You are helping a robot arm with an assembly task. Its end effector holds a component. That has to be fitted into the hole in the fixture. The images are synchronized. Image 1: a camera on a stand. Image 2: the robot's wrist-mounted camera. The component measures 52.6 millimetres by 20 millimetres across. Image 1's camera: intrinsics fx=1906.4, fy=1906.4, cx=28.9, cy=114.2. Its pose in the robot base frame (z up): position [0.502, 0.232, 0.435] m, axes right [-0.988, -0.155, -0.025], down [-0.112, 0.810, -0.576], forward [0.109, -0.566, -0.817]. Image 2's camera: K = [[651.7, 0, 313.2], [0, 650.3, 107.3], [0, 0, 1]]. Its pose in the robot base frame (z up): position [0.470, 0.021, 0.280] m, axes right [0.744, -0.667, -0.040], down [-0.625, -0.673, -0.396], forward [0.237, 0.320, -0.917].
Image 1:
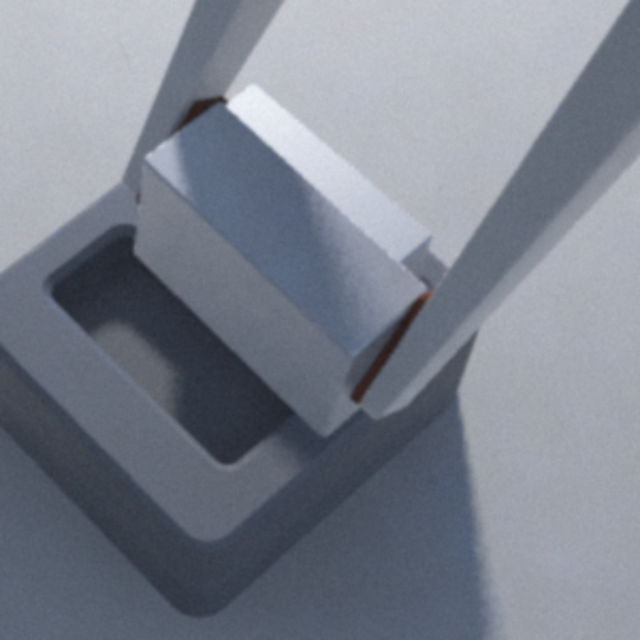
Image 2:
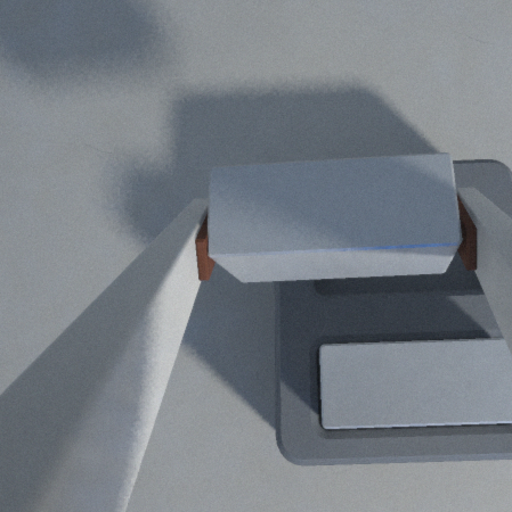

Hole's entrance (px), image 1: [174, 341]
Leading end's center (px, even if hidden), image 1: [261, 312]
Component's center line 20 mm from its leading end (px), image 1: [273, 263]
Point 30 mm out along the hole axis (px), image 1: [179, 269]
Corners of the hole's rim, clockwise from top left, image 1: [45, 288], [125, 226], [308, 397], [227, 466]
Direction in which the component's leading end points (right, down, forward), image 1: [-0.01, 0.54, 0.84]
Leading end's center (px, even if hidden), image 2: [339, 239]
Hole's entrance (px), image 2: [403, 251]
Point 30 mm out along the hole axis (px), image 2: [413, 230]
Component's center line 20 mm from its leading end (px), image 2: [335, 220]
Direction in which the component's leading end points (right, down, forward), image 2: [0.09, 0.40, 0.91]
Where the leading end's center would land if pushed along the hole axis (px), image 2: [340, 263]
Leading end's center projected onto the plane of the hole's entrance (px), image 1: [249, 396]

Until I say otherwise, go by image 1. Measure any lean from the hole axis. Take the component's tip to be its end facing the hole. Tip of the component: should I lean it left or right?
Right.

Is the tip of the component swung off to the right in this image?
No.

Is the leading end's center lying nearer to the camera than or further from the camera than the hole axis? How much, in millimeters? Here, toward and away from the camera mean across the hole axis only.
10.6 mm nearer

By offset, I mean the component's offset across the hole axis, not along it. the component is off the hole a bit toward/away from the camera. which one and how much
toward, 10.6 mm

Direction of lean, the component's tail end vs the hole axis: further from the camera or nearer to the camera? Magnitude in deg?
2.1° nearer

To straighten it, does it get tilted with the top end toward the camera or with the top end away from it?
Top away

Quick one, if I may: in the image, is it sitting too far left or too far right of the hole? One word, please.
right

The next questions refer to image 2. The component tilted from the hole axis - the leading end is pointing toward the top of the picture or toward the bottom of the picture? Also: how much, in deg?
0.2° down
